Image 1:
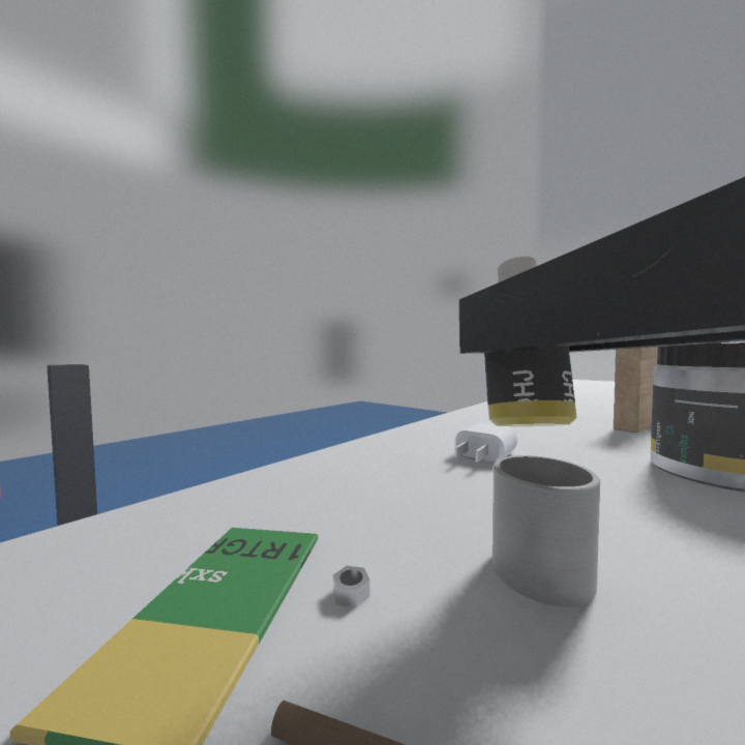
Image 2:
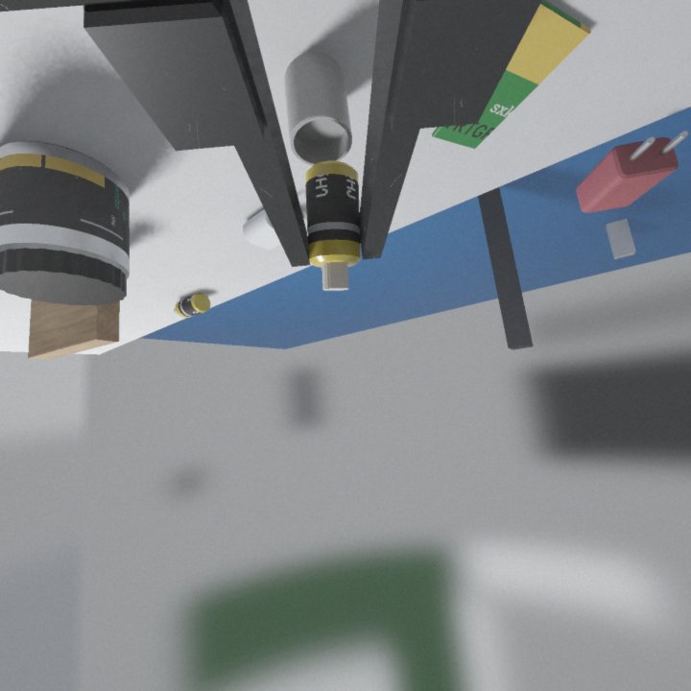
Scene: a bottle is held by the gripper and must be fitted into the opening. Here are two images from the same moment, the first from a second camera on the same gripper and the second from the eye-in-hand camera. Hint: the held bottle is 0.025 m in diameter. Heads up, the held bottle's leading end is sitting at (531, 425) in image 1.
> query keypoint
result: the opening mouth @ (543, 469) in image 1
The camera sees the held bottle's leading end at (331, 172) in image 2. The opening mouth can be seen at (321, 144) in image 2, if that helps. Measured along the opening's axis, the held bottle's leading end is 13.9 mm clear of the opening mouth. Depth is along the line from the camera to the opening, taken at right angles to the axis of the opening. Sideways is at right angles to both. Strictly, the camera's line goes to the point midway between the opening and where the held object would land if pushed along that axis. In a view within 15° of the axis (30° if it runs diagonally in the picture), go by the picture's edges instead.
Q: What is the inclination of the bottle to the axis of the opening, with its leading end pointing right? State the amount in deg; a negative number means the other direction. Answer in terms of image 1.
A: 6
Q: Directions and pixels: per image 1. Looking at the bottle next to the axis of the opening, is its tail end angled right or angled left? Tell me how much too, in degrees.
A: Left, 6°
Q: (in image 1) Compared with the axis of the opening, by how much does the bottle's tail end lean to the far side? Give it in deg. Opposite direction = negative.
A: 14
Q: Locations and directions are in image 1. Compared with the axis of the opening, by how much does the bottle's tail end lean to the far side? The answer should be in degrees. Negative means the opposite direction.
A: 14
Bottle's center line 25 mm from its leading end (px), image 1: (524, 348)
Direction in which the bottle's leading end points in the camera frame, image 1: [0.00, 0.98, -0.21]
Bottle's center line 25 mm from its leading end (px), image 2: (333, 226)
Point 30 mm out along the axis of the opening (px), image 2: (327, 201)
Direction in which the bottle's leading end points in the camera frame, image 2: [-0.03, -1.00, -0.09]
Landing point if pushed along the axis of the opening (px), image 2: (328, 146)
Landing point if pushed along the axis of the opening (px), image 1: (530, 469)
